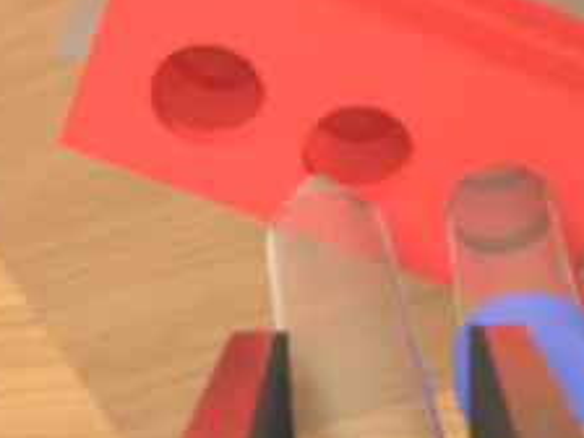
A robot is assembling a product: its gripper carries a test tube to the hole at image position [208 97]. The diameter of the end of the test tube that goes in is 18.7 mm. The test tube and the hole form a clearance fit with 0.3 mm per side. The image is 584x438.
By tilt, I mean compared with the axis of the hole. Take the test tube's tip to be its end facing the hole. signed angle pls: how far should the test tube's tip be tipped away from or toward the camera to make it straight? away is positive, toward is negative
-2°

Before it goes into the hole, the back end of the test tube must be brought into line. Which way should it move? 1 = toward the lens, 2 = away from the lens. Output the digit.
2

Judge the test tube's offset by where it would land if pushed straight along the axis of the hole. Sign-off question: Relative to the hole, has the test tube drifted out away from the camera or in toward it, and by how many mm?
Out away from the camera, 10 mm

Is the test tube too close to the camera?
No.

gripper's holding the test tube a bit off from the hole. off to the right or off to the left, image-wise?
to the right

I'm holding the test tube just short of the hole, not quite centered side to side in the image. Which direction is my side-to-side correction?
Leftward.

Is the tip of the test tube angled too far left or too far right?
Too far left
